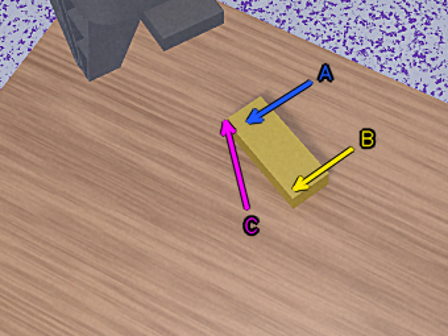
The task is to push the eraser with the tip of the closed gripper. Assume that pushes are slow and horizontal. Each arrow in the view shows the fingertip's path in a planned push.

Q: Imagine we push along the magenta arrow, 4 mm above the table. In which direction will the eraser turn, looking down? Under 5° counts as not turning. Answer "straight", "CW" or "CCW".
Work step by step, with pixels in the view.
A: The push goes from (246, 208) to (225, 122).
In the view, it goes mostly up.
The center of mass is at (276, 151).
The push's line passes left of the center of mass.
Pushing up, left of the center of mass, turns it clockwise.
Answer: CW
